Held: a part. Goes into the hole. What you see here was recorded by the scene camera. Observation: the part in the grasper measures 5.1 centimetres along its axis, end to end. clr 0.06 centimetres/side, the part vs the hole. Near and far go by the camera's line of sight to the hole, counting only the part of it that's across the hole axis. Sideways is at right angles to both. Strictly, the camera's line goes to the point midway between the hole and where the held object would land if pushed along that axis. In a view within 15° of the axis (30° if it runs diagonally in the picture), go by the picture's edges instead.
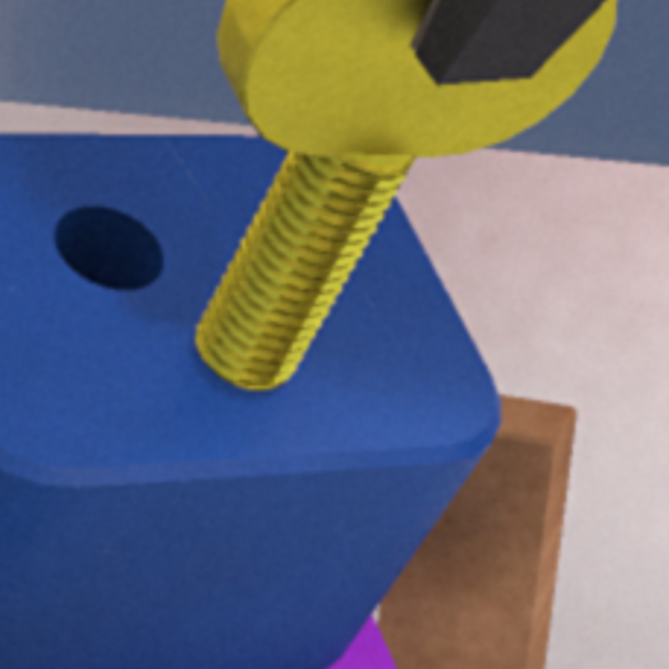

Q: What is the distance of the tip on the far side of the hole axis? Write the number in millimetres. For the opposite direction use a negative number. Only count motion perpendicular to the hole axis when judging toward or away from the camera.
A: -6.9
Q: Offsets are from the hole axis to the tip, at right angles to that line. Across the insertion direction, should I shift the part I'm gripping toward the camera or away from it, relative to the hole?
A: I should shift it away from the camera.
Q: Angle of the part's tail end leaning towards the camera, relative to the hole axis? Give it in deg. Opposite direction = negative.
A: 0
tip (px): (243, 352)
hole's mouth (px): (109, 247)
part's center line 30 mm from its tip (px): (370, 120)
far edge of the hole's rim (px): (127, 214)
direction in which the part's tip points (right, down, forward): [-0.30, 0.67, 0.67]
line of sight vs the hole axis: 48°
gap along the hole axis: 1.8 mm
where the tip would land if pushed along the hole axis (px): (236, 365)
